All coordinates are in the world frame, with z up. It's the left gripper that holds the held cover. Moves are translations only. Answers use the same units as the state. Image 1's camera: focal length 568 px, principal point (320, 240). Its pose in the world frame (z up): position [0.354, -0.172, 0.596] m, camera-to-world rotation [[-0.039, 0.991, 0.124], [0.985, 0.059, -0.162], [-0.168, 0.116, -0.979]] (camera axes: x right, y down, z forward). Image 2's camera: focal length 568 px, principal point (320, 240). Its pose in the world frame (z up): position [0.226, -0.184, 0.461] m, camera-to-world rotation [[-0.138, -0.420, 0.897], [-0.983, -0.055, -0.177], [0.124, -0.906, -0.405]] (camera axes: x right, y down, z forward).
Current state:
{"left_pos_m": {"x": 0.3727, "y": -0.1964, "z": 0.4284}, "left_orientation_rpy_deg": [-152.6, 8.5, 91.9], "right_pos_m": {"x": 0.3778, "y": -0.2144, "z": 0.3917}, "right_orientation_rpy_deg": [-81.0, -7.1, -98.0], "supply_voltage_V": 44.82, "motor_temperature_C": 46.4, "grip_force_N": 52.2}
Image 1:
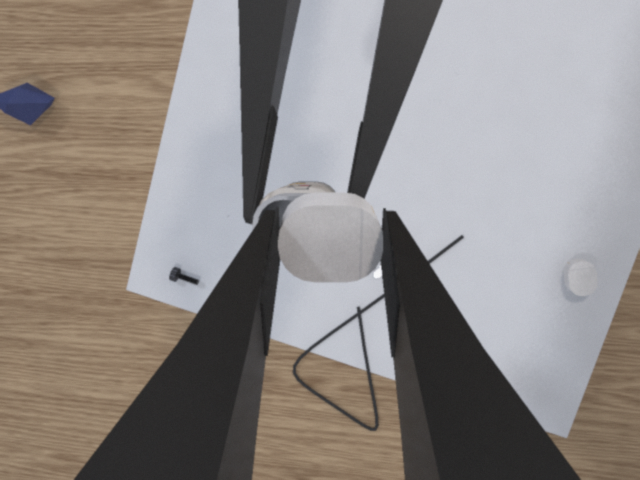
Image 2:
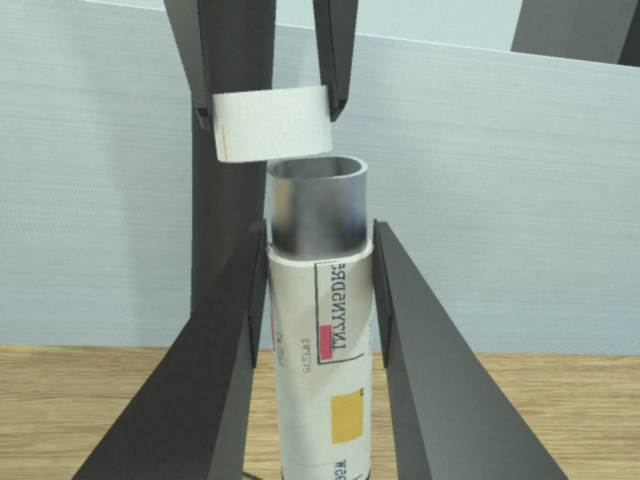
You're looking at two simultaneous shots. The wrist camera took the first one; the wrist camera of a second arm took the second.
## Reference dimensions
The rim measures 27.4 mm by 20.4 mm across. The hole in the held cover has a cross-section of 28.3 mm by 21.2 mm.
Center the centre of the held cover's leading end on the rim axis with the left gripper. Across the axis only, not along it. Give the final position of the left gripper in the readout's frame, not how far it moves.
{"x": 0.3733, "y": -0.2076, "z": 0.4301}
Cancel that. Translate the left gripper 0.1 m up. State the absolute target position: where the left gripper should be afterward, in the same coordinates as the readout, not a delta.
{"x": 0.3727, "y": -0.1964, "z": 0.5284}
